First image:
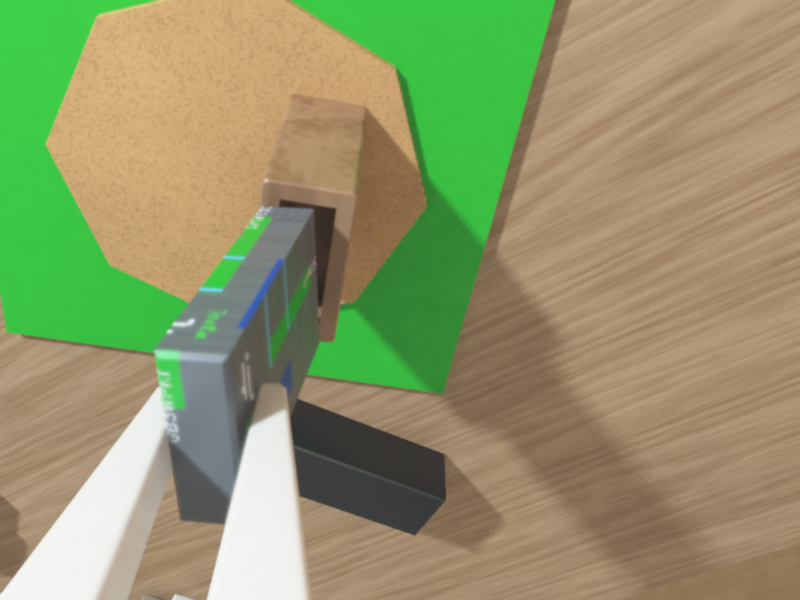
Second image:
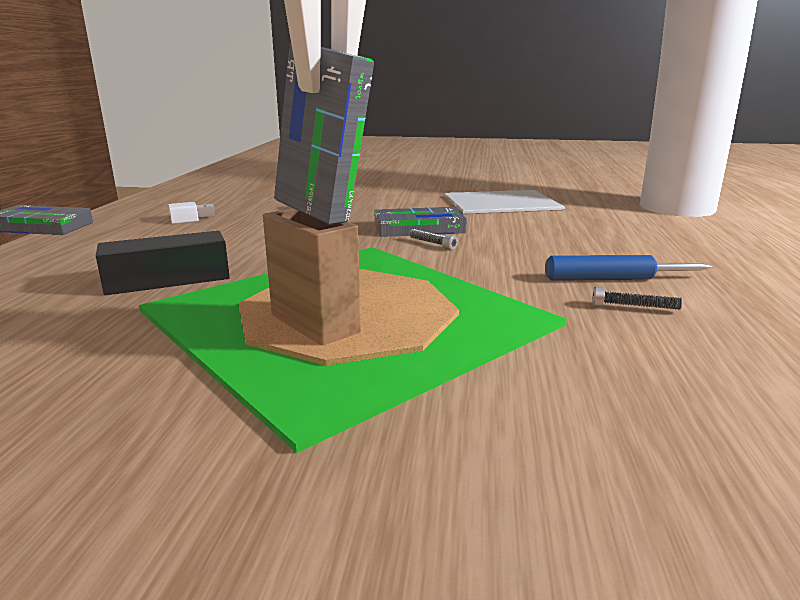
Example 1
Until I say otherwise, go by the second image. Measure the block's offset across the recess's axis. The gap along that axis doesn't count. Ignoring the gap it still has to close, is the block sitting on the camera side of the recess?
No
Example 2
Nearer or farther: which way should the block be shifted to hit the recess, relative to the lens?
Nearer
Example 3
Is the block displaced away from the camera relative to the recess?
Yes
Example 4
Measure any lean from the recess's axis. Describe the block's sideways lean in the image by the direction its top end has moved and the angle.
Right, 10°
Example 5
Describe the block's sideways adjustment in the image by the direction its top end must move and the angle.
Left, 10°
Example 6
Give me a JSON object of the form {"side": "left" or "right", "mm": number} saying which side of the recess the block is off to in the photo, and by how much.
{"side": "right", "mm": 1.0}
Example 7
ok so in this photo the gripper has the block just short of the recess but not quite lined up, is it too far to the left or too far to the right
too far to the right
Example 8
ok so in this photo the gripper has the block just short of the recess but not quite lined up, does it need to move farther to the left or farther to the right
farther to the left
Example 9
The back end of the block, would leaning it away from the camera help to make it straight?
Yes
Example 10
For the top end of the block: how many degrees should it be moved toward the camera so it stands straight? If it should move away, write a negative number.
-3°
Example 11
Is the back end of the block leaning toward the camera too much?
Yes
